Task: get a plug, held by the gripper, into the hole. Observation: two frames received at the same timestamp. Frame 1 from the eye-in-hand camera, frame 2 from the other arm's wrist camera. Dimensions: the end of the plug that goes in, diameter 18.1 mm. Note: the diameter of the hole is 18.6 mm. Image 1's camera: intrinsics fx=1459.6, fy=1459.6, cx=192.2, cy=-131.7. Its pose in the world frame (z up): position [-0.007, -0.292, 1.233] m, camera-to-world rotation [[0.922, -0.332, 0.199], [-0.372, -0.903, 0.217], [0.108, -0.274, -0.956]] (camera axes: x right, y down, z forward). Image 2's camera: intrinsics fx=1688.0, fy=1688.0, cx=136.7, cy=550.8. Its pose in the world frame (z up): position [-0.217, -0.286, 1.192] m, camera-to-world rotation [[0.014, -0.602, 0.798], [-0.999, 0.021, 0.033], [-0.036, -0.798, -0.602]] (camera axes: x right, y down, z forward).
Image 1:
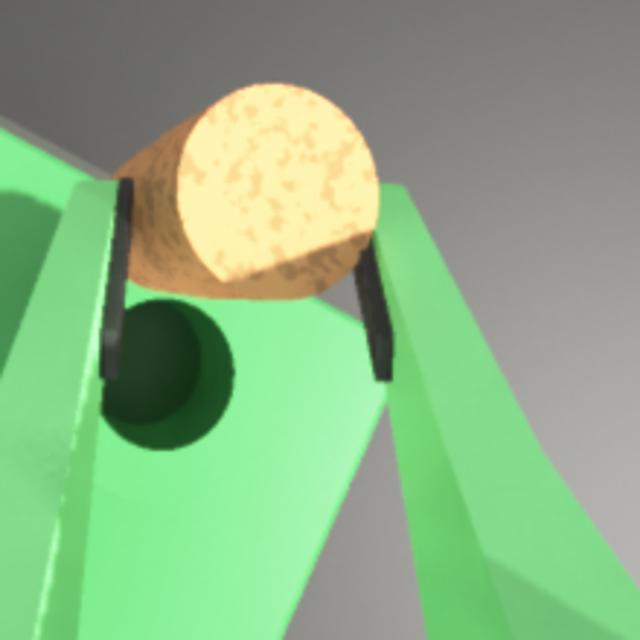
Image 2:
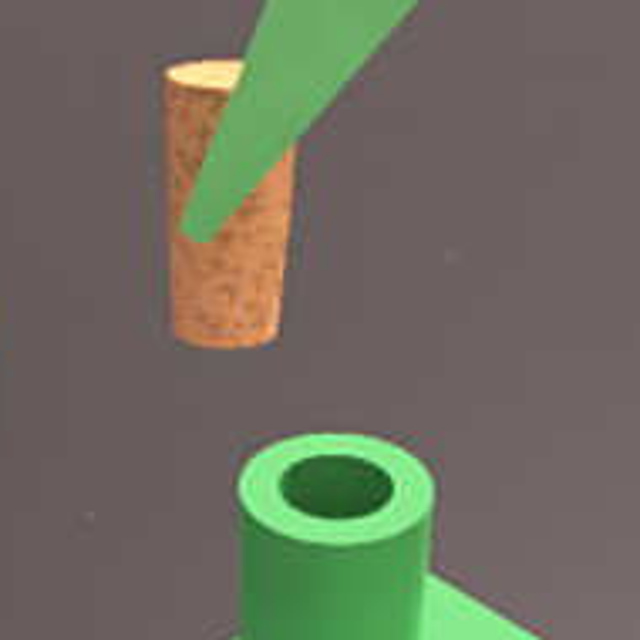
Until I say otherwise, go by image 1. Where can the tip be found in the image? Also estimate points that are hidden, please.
(164, 220)
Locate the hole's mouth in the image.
(163, 373)
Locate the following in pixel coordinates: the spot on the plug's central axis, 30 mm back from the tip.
(249, 198)
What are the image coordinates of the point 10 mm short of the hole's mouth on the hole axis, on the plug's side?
(170, 378)
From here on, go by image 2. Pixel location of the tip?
(224, 330)
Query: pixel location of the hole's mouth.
(335, 486)
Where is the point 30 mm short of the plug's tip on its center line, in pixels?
(231, 134)
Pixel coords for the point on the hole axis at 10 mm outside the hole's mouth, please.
(338, 433)
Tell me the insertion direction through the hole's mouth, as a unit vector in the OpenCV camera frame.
[0.04, 0.80, 0.60]
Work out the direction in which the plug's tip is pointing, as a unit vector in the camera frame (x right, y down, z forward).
[-0.01, 0.89, 0.45]
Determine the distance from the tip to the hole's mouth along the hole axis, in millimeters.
26.3 mm
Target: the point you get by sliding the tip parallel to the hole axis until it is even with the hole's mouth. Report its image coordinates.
(225, 472)
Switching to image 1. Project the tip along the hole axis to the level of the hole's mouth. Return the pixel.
(146, 228)
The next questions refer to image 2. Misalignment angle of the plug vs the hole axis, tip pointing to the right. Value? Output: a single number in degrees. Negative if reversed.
-1.9
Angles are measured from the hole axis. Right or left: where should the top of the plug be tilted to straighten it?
left
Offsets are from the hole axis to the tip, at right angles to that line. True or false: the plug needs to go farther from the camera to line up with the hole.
False
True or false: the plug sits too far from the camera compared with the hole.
True
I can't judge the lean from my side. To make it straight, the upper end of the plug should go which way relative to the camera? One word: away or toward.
toward
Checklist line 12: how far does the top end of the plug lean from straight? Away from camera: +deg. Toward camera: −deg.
10.4°
